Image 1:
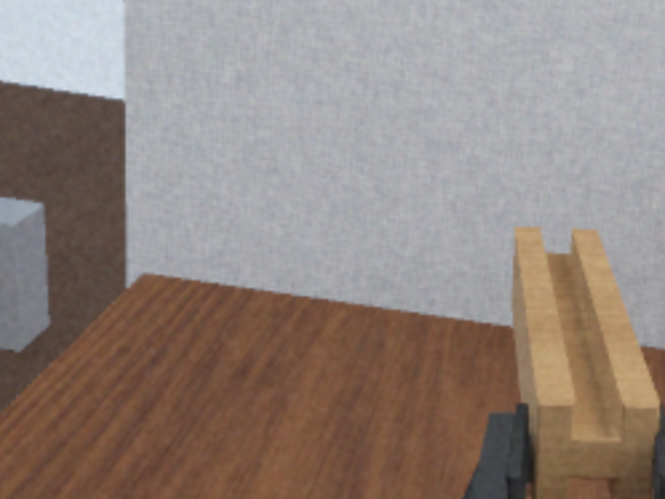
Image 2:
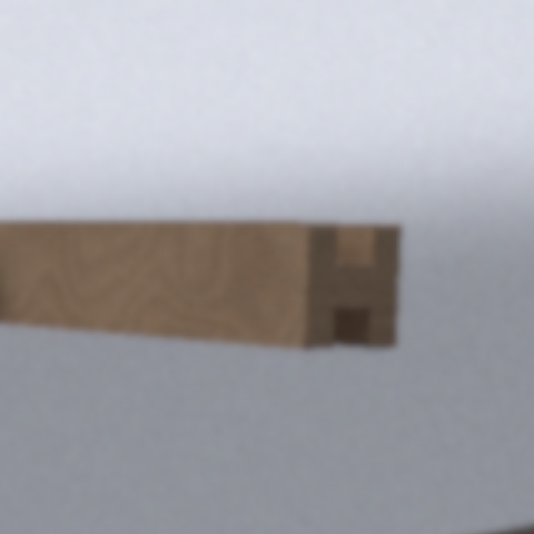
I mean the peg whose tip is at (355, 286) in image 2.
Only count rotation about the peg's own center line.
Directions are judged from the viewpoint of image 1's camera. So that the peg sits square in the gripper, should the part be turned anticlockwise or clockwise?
anticlockwise

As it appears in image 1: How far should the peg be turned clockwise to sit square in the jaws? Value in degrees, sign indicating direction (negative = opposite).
-4

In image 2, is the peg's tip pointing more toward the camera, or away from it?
toward
